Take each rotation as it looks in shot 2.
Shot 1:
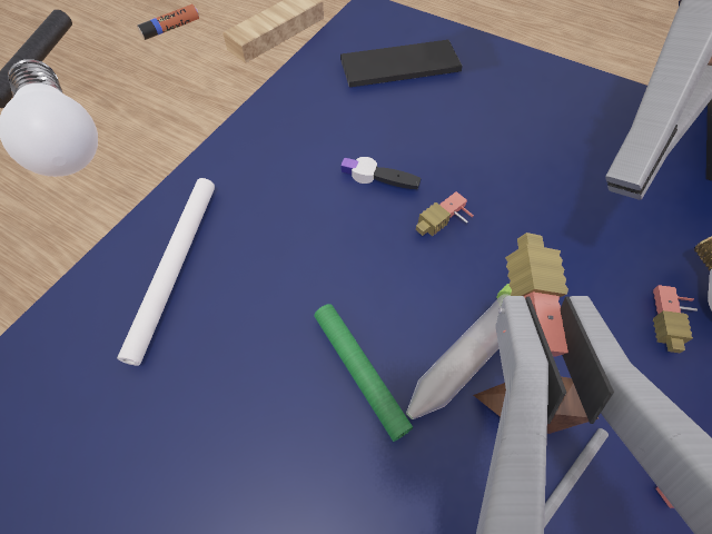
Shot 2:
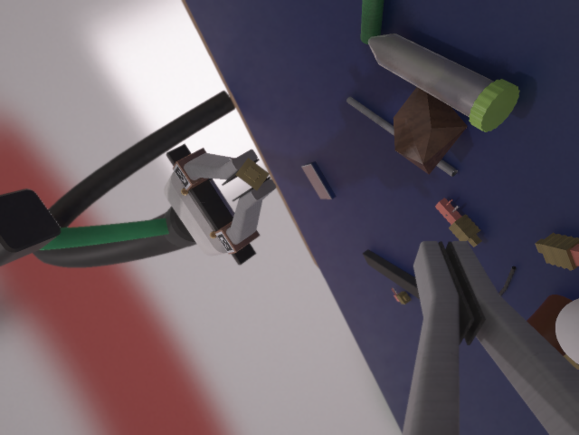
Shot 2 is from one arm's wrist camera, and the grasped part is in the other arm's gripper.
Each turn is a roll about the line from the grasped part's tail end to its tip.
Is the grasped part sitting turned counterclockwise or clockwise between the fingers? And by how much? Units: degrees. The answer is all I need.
counterclockwise, 20.9°

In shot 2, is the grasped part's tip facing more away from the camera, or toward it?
toward
